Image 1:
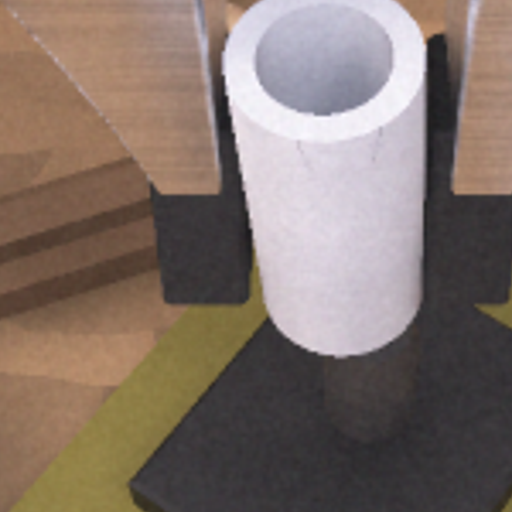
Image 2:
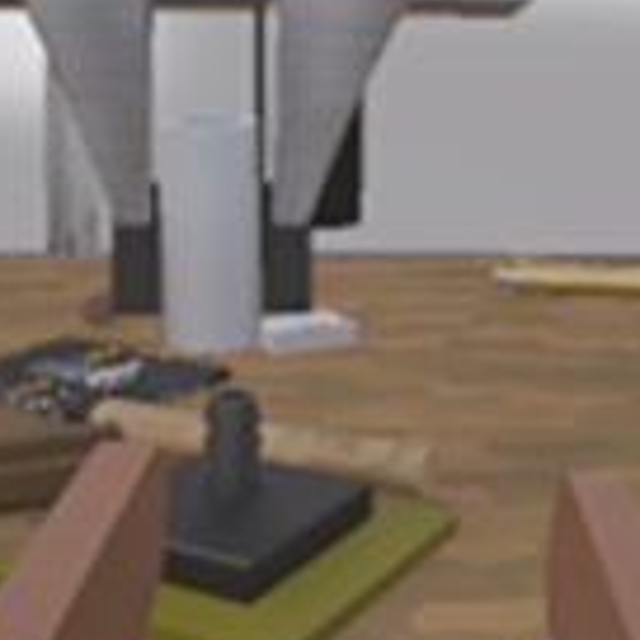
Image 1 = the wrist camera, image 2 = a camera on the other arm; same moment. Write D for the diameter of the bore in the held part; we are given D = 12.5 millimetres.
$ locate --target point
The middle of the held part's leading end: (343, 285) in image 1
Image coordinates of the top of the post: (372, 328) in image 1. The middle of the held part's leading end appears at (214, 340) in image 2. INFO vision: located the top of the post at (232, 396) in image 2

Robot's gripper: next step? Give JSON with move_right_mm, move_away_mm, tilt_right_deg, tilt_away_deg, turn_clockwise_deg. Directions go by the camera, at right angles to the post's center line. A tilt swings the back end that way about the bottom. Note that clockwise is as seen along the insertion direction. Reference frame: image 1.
{"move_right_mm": 3.4, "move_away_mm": 0.5, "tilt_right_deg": 2, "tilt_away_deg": 1, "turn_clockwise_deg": 0}
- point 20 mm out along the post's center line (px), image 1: (374, 240)
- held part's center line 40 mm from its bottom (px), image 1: (325, 68)
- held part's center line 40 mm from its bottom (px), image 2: (206, 129)
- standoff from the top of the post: 11 mm
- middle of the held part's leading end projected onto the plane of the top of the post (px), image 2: (214, 397)
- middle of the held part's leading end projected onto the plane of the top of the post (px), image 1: (343, 331)
